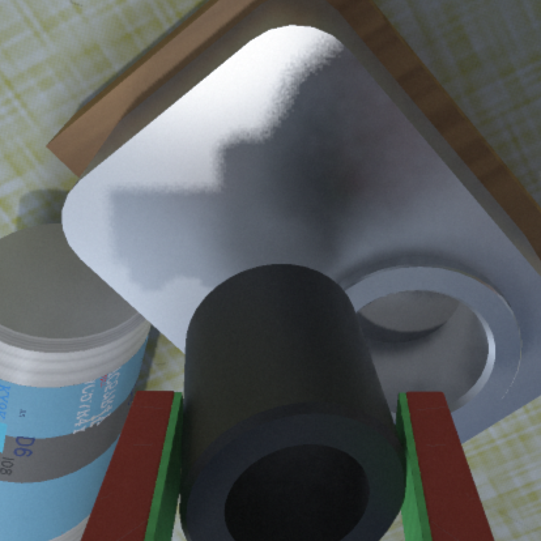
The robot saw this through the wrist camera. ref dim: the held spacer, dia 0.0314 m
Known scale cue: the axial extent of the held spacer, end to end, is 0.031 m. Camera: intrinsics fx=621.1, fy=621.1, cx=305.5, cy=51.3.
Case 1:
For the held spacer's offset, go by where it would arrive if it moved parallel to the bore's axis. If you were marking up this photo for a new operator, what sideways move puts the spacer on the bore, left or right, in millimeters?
Right, 26.7 mm
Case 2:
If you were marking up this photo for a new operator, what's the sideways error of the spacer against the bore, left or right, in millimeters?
Left, 26.7 mm
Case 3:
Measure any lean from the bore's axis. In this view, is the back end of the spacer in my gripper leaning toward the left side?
No
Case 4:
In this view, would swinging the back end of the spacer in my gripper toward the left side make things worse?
No
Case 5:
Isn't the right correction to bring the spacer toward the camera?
No
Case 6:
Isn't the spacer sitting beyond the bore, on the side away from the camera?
No
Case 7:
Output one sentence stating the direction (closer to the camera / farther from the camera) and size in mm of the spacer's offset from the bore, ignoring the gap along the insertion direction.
The spacer is 18.5 mm closer to the camera.
